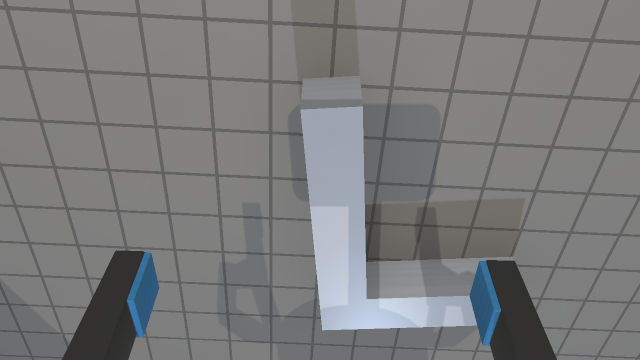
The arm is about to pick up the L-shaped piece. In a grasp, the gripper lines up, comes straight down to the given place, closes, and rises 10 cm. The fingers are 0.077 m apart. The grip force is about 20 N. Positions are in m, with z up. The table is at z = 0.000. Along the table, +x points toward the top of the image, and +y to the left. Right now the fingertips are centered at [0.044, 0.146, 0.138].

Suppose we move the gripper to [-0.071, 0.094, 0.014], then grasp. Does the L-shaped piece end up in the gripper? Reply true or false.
false

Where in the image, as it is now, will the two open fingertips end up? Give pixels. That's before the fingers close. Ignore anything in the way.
[344, 250] and [484, 254]

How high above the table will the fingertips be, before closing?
0.014 m

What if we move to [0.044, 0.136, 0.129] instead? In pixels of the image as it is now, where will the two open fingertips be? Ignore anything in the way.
[204, 245] and [506, 253]

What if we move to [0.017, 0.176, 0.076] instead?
[128, 195] and [341, 200]
